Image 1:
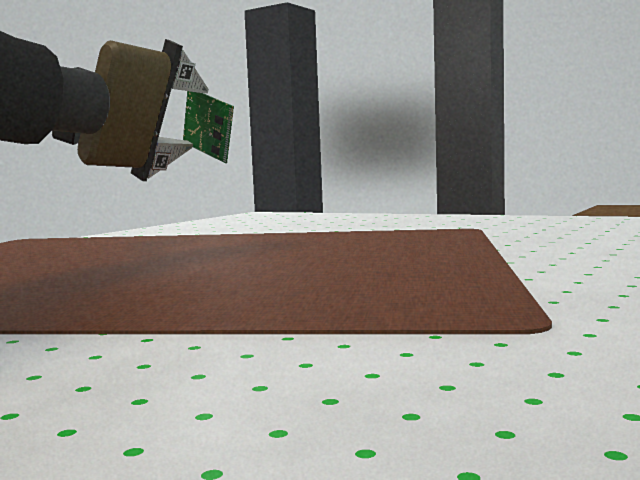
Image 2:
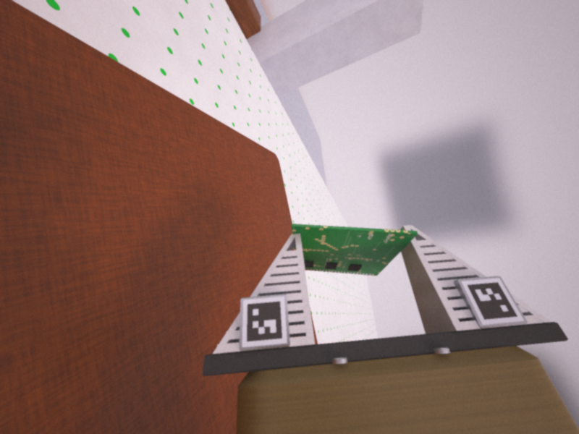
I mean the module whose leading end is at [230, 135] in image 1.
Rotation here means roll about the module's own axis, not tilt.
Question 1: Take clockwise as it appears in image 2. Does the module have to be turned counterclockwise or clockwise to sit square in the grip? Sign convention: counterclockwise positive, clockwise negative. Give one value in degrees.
10
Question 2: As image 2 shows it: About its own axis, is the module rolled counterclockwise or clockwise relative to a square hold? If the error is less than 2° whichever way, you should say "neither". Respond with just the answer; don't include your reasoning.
Clockwise
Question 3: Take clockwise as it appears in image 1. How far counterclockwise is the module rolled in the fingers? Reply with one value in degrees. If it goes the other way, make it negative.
10
